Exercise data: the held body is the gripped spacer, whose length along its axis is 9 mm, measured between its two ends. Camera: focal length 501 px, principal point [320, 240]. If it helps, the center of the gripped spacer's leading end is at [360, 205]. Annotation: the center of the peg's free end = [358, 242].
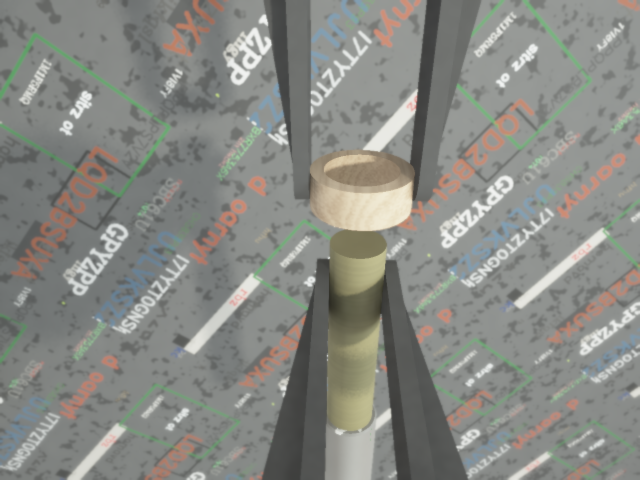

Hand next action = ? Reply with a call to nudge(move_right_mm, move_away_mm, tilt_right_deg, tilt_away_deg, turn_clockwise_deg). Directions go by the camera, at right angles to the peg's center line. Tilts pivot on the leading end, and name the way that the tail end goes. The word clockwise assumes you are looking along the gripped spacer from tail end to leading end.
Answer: nudge(0.0, 0.0, 0, 0, 0)
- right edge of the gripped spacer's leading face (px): [410, 208]
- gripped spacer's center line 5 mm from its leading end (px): [361, 187]
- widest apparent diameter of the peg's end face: 57 px
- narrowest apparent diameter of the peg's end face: 30 px
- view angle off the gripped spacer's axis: 62°
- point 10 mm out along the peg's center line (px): [360, 208]
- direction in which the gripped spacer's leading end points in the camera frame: [0.00, 0.85, 0.53]
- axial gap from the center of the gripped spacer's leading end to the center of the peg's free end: 11 mm
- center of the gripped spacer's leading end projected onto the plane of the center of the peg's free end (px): [358, 242]
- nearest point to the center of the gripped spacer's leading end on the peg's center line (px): [360, 205]
